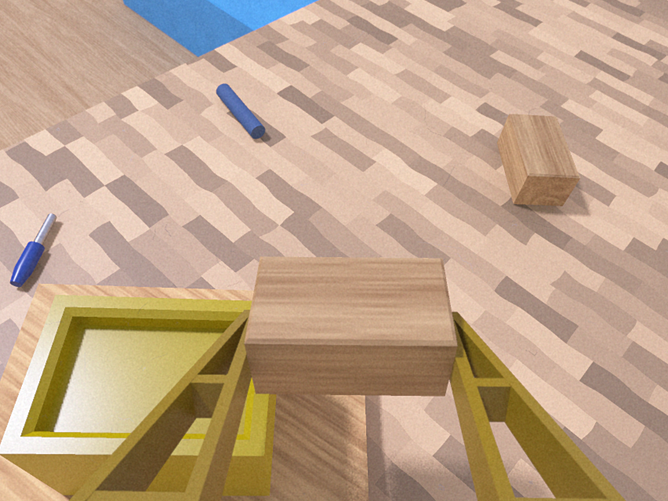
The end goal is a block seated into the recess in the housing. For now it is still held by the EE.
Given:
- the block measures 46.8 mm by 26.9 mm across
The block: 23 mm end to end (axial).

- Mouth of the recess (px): [151, 369]
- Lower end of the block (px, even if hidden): [350, 351]
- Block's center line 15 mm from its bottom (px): [350, 316]
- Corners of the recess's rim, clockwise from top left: [70, 312], [254, 318], [242, 431], [30, 429]
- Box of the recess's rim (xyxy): [30, 312, 254, 431]
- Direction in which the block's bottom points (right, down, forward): [0.00, 0.72, 0.69]
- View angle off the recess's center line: 27.2 deg
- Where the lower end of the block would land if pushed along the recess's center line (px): [346, 371]
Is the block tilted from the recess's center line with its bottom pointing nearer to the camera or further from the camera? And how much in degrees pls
10.0 deg nearer
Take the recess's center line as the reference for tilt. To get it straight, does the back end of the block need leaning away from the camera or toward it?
Toward the camera
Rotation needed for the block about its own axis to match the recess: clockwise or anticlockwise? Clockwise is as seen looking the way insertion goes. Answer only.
Anticlockwise
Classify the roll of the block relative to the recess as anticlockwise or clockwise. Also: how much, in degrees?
2.0 deg clockwise
